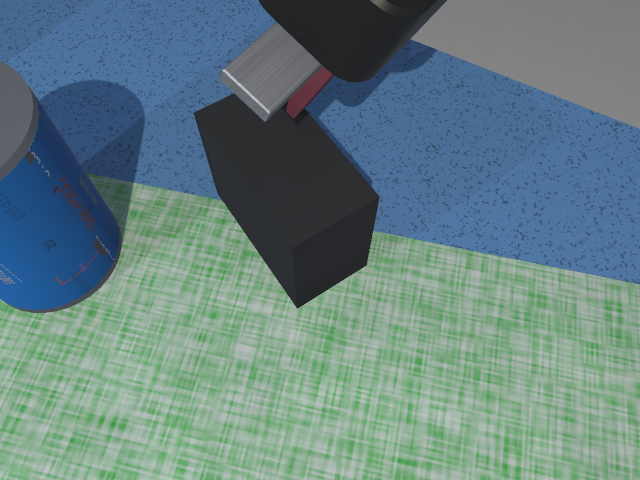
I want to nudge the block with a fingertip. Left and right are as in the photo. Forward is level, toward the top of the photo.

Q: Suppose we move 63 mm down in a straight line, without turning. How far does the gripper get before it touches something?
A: About 1 mm
